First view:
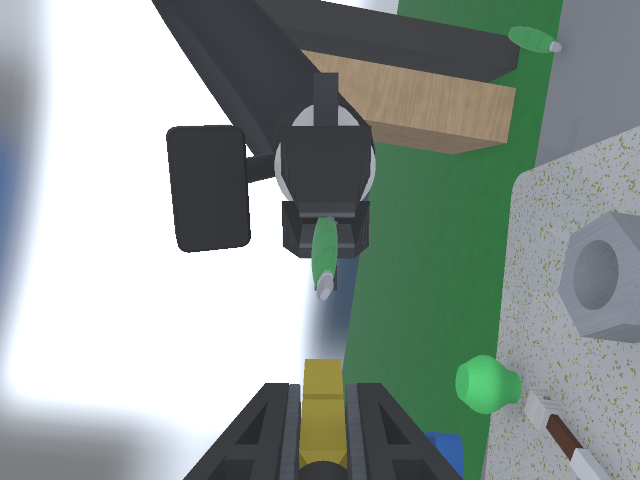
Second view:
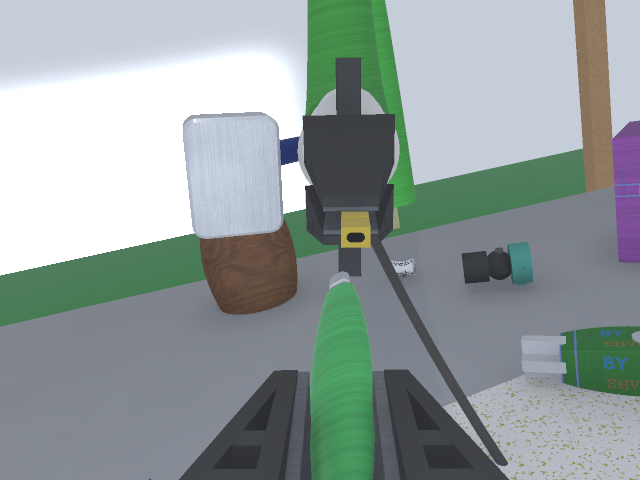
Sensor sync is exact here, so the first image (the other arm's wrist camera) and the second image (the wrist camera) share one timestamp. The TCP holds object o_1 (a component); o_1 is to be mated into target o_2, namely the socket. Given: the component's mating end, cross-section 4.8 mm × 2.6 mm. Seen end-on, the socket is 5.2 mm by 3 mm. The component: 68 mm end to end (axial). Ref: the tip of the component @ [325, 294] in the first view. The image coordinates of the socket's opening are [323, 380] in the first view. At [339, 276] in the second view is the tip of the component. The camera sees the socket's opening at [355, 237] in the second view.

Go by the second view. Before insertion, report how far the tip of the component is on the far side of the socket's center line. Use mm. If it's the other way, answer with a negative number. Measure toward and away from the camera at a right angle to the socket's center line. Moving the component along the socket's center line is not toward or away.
0.4

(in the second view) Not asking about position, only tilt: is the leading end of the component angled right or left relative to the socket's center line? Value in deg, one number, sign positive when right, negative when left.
-1

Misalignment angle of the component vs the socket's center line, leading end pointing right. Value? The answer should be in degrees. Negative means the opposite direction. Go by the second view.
-1

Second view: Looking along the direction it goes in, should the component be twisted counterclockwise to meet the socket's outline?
No.

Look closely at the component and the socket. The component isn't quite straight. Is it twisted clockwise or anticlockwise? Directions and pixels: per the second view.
anticlockwise

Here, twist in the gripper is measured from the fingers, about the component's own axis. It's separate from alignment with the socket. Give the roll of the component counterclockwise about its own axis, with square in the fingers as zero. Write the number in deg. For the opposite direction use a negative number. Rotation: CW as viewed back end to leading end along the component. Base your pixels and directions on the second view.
29
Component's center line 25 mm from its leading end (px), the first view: [324, 257]
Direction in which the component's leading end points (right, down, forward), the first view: [0.00, 0.27, -0.96]
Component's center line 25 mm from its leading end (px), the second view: [340, 327]
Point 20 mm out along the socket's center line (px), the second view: [357, 263]
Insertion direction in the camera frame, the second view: [0.04, -0.31, 0.95]
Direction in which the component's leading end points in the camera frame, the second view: [0.02, -0.31, 0.95]
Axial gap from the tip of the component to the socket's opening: 27.0 mm
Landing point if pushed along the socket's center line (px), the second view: [340, 239]
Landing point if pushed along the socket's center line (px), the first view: [325, 358]

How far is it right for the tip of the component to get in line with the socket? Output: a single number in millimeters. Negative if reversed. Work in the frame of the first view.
-0.5
